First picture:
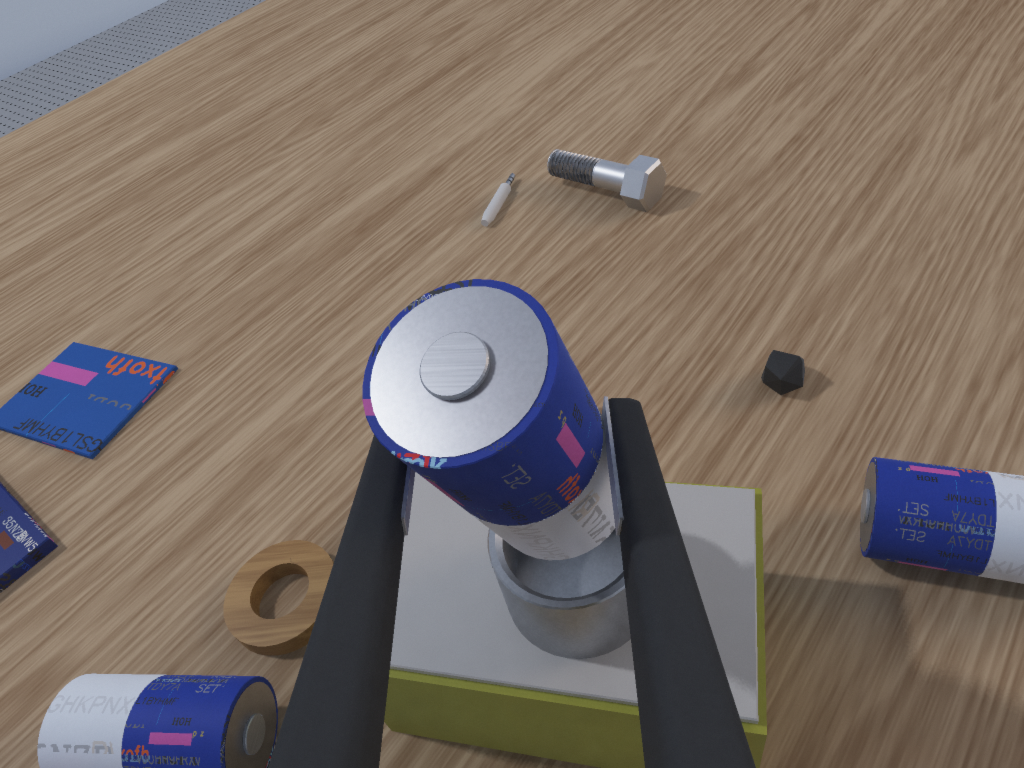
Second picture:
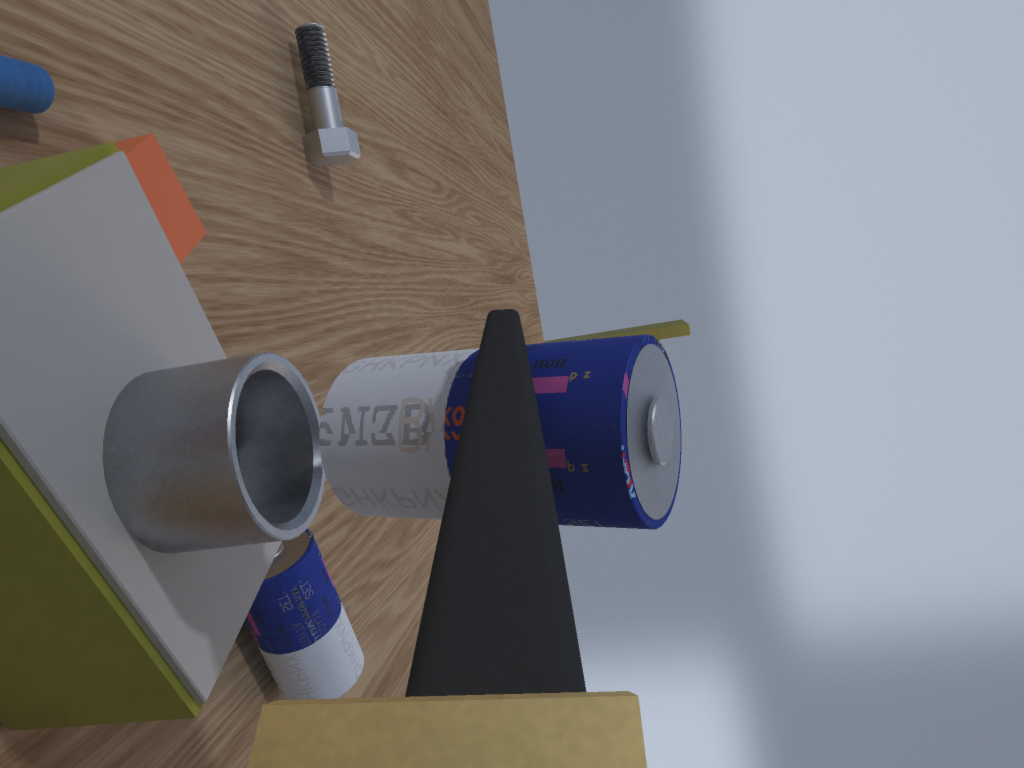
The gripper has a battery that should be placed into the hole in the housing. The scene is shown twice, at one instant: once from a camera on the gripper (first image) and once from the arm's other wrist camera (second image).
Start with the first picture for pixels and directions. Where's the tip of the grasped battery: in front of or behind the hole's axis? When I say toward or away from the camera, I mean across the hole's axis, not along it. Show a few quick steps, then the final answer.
The first picture: tip at (557, 487), hole at (567, 532)
The second picture: tip at (373, 436), hole at (283, 444)
Let g be the gap along the axis, d the offset away from the first picture's camera, and s the offset to the right in the first picture
s ≈ 0.0 mm
In the first picture it looks 10.1 mm out along the axis: 0.54 g + 0.84 d = 10.1
In the second picture it looks 18.0 mm out along the axis: 0.88 g + 0.28 d + 0.38 s = 18.0
Solving: g = 20.9 mm, d = -1.4 mm
So: In front
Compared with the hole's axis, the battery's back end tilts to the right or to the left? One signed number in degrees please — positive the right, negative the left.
-11
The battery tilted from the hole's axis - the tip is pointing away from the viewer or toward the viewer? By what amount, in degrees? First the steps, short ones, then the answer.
Tip at (557, 487)
50 mm back along its center line: (480, 396)
If it were straight, that would be at (522, 324)
The difference has a component of 50.6 px toward the viewer
At about 3.97 px/mm, that's 50.6 / 3.97 = 12.7 mm
Its back end leans asin(12.7 / 50) = 15° that way, so its tip points away from the viewer
So: Away, 15°
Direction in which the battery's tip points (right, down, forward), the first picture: [0.31, 0.43, 0.85]
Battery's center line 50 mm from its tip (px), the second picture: (596, 432)
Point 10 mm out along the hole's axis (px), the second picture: (326, 438)
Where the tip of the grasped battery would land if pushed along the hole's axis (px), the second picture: (282, 449)
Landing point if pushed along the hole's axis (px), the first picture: (568, 536)
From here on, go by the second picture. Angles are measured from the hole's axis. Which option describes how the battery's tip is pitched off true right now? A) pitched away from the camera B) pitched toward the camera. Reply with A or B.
A
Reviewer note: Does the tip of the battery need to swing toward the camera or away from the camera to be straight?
The tip needs to swing 18° toward the camera.
